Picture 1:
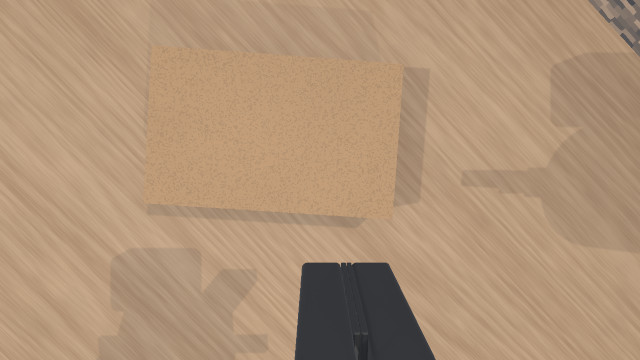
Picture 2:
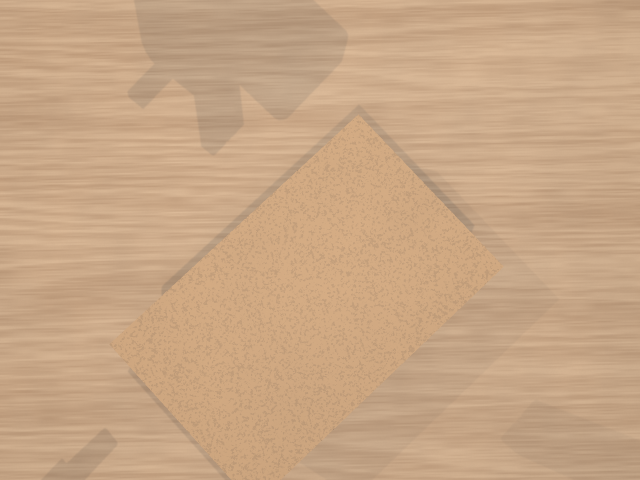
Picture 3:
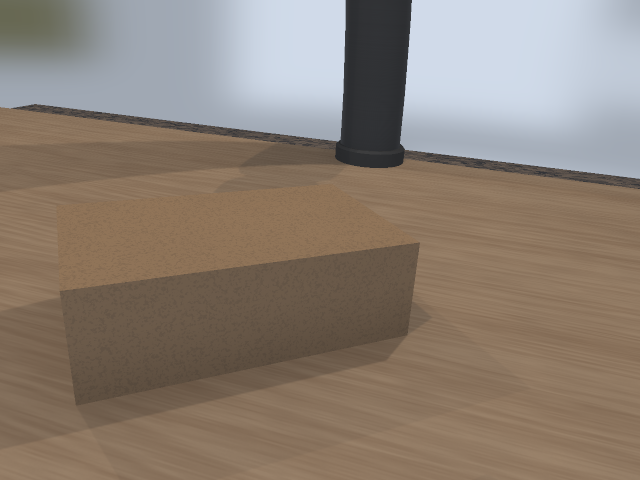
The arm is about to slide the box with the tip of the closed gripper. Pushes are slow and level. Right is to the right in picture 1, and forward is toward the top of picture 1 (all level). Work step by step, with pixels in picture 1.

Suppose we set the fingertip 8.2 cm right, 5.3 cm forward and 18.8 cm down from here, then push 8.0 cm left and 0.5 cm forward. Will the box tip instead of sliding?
Center of mass: (278, 137)
Path: (417, 150) to (327, 144)
The push is 1.0 cm up, and the edge of the base is 9.1 cm past the center of mass.
Tipping takes table friction over about 9.1, and most tables have less.
Answer: No
